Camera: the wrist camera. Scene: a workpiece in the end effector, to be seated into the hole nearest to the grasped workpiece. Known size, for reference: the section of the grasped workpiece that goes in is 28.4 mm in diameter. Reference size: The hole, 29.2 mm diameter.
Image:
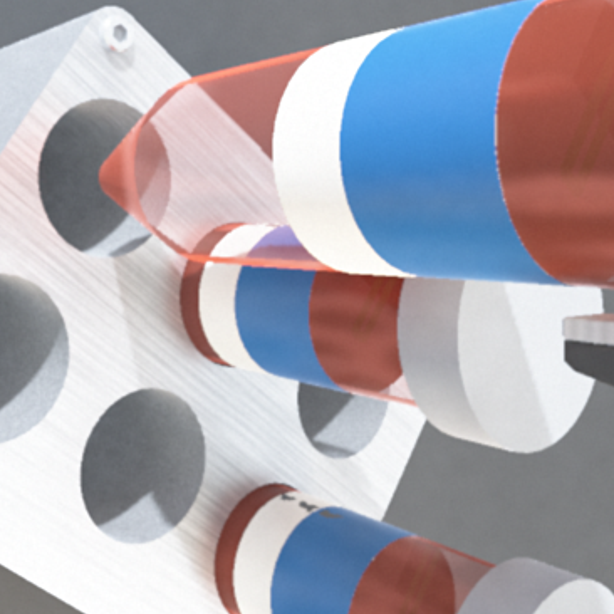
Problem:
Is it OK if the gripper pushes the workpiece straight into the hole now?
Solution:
Yes. It's lined up and straight, so push it straight in.
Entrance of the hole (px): (107, 178)
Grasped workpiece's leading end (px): (115, 177)
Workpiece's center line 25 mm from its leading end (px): (207, 169)
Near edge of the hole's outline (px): (38, 183)
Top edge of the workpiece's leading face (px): (113, 157)
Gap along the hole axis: 3 mm
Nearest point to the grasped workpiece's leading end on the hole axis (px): (116, 177)
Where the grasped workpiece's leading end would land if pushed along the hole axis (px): (106, 178)
